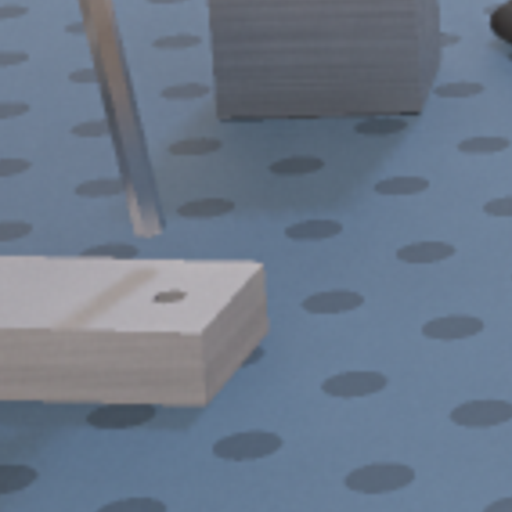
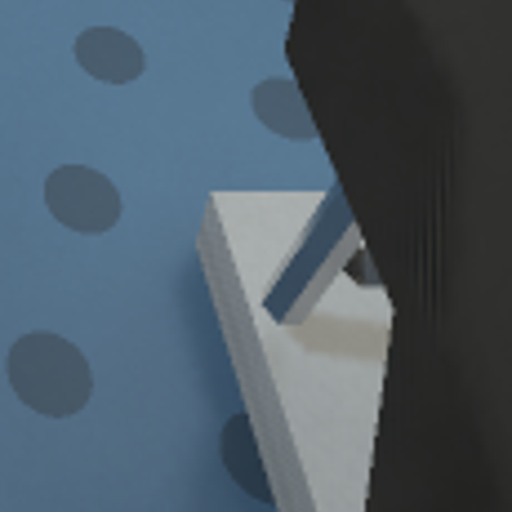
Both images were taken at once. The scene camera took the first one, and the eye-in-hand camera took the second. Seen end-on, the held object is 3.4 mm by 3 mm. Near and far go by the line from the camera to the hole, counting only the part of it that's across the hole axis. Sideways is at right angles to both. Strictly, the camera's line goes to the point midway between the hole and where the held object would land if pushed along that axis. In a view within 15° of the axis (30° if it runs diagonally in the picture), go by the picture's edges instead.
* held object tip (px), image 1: [151, 232]
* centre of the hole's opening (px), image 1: [170, 296]
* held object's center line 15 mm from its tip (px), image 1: [120, 105]
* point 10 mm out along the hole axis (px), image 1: [162, 209]
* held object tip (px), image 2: [282, 305]
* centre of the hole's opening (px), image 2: [364, 267]
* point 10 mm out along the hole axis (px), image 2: [393, 195]
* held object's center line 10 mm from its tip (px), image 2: [322, 248]
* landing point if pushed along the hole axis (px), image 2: [273, 331]
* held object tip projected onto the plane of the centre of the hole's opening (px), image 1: [153, 264]
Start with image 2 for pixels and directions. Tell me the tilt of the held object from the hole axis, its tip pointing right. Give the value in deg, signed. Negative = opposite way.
-6.8
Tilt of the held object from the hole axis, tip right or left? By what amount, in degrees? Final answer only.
6.8° left
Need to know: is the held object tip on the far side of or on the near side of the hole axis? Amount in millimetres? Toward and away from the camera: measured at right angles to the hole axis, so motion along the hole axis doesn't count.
10 mm to the near side
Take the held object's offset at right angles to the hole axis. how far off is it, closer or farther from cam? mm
closer, 10 mm
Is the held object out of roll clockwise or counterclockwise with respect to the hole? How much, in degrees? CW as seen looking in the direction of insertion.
Hard to tell from this view: somewhere between 11.0° clockwise and 19.0° counterclockwise. I'd look again from closer, or from another side.
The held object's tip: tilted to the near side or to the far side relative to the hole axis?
far side
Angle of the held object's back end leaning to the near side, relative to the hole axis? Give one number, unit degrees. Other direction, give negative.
+4.0
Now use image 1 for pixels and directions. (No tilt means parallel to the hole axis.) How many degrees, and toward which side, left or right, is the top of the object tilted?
7.9 degrees, left
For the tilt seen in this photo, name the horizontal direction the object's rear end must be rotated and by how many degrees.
Right, 7.9°
